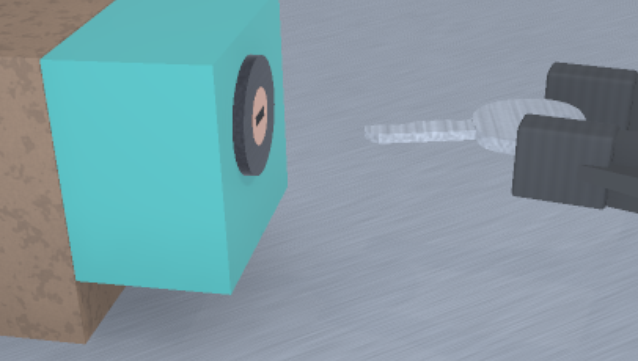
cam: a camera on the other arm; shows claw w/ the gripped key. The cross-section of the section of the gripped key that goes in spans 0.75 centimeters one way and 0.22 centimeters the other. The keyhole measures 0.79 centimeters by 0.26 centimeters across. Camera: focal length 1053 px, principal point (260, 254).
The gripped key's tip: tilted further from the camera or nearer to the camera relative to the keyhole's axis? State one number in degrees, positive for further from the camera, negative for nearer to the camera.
-9
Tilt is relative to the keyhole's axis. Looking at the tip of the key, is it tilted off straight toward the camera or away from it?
Toward
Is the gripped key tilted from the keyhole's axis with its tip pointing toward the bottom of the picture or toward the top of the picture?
Down
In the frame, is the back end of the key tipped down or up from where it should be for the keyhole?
up
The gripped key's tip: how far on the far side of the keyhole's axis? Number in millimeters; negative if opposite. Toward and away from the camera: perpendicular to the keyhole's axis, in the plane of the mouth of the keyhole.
-3.6
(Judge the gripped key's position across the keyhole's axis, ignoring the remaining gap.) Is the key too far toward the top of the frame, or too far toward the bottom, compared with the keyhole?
Too far toward the bottom
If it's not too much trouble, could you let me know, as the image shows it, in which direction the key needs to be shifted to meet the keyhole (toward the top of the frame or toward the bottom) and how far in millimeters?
Toward the top of the frame, 2.7 mm
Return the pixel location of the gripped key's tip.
(364, 133)
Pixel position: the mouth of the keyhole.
(260, 116)
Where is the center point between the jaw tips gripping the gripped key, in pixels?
(533, 125)
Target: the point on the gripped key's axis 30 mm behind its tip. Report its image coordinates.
(500, 127)
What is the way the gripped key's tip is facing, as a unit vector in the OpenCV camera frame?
[-0.99, 0.03, 0.11]
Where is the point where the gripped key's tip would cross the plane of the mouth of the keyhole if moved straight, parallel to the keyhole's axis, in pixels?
(255, 127)
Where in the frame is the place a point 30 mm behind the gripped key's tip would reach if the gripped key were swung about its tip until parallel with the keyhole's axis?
(501, 139)
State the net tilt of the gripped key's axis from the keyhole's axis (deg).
10°
